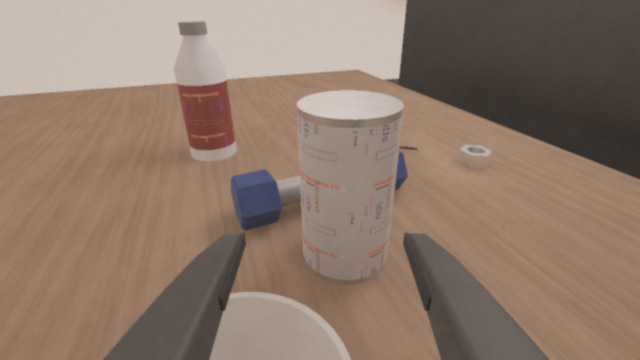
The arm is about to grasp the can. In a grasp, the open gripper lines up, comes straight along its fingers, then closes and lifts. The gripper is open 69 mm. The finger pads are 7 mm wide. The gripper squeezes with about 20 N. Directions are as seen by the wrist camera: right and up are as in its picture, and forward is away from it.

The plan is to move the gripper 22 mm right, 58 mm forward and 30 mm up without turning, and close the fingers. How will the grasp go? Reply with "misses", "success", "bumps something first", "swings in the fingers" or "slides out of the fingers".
slides out of the fingers

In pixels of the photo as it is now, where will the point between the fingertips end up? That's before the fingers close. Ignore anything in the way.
(358, 173)

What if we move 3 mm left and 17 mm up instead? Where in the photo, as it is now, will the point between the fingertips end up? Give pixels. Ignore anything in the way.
(317, 198)

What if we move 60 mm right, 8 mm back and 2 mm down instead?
(470, 246)
